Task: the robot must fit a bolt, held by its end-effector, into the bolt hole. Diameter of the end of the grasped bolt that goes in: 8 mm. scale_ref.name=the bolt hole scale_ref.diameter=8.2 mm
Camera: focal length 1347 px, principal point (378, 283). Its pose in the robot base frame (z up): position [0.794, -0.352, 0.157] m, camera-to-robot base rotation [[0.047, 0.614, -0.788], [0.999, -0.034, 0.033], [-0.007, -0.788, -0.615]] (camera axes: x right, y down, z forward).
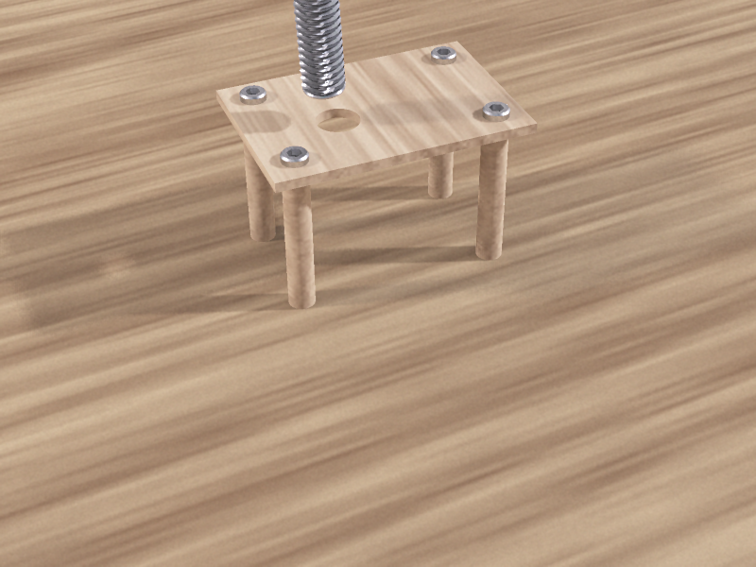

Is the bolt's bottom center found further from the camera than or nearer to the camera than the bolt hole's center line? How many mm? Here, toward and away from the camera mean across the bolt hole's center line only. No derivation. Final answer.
0.3 mm further
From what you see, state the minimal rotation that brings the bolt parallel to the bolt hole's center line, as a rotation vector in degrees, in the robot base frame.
[-3, -4, 0]
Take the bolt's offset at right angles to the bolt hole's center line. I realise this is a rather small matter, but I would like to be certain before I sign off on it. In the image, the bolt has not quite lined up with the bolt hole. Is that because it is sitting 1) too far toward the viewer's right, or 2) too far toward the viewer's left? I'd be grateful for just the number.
2
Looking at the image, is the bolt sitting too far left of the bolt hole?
Yes
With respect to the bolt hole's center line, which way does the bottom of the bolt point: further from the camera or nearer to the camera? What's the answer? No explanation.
further
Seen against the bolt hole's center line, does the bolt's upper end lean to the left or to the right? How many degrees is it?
3° left
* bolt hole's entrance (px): (337, 120)
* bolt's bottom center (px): (324, 88)
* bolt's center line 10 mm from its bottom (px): (319, 39)
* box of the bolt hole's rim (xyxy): [315, 108, 360, 132]
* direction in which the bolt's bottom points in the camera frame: [0.05, 0.74, 0.67]
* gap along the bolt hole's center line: 6.5 mm
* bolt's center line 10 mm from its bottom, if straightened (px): (322, 37)
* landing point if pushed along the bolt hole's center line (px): (325, 119)
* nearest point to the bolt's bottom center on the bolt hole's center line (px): (336, 88)
